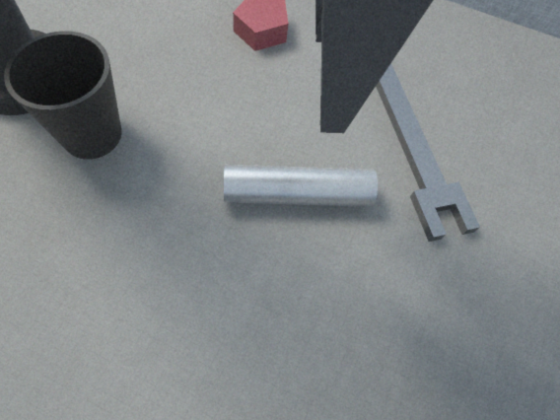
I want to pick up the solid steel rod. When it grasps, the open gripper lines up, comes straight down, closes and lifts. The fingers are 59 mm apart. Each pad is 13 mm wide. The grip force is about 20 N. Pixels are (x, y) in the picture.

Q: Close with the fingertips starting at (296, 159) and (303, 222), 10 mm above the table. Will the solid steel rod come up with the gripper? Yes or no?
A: Yes
